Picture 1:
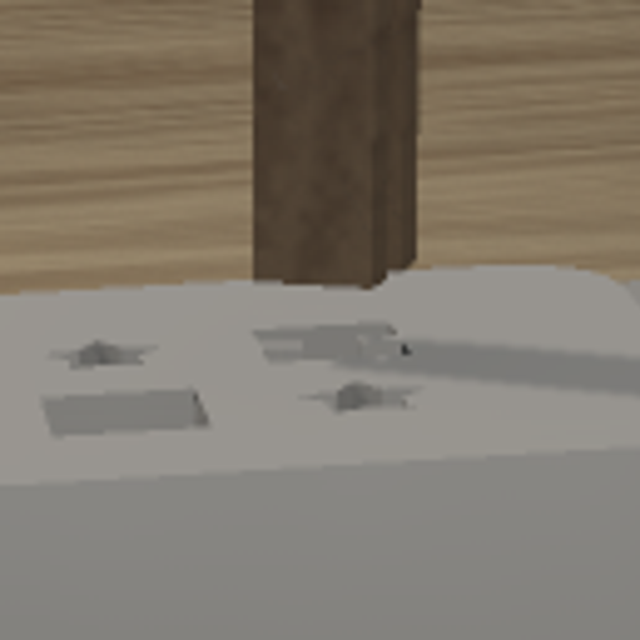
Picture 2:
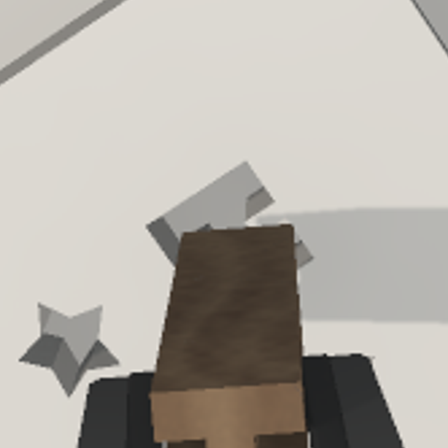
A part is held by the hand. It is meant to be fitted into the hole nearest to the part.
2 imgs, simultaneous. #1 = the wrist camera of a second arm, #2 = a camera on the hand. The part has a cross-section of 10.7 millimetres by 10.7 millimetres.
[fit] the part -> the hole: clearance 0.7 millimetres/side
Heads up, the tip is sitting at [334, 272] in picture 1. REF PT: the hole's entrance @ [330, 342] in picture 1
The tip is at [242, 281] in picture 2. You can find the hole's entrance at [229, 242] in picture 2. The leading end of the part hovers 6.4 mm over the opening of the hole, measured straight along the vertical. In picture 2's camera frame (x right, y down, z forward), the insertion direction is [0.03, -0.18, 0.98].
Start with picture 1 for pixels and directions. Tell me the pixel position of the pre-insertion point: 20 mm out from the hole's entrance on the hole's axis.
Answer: [329, 103]
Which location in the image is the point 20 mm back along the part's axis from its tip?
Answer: [336, 28]
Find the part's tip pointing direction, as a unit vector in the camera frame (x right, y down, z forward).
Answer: [0.04, 0.91, 0.42]
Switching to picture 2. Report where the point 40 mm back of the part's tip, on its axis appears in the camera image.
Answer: [233, 434]
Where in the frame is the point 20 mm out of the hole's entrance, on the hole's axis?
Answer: [222, 305]
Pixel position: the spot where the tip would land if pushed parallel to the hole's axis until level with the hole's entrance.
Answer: [243, 262]
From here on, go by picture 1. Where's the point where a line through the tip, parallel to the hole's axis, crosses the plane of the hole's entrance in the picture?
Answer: [334, 348]
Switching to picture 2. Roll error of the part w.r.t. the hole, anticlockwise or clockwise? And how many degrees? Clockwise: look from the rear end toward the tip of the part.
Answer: Clockwise, 29°
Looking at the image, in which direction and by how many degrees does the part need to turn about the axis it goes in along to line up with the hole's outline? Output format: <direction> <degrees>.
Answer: counterclockwise 29
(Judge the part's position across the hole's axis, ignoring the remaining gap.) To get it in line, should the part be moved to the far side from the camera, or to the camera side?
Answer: To the camera side, 1.9 mm.
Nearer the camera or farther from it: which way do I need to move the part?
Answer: Nearer the camera.
